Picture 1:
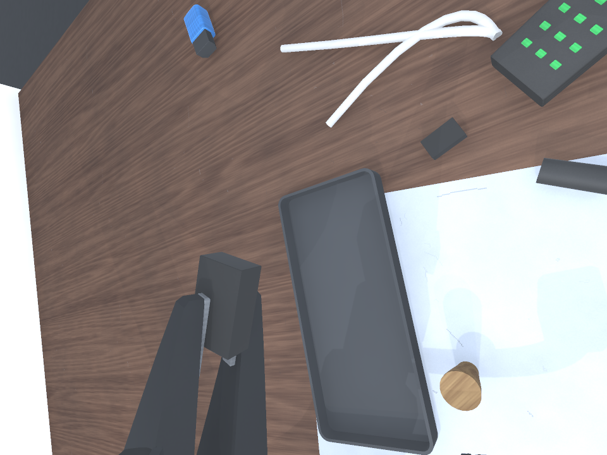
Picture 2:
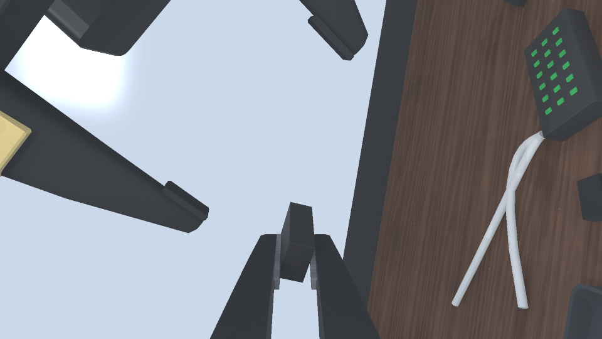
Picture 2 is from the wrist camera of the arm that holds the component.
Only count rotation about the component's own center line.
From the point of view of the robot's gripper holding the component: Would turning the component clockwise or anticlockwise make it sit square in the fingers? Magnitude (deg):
15.0 degrees anticlockwise

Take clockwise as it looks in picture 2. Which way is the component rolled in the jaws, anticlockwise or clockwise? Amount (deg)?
15.0 degrees clockwise

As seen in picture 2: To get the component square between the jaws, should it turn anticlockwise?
Yes

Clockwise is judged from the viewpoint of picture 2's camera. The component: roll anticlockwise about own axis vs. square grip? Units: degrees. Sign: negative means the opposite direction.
-15.0
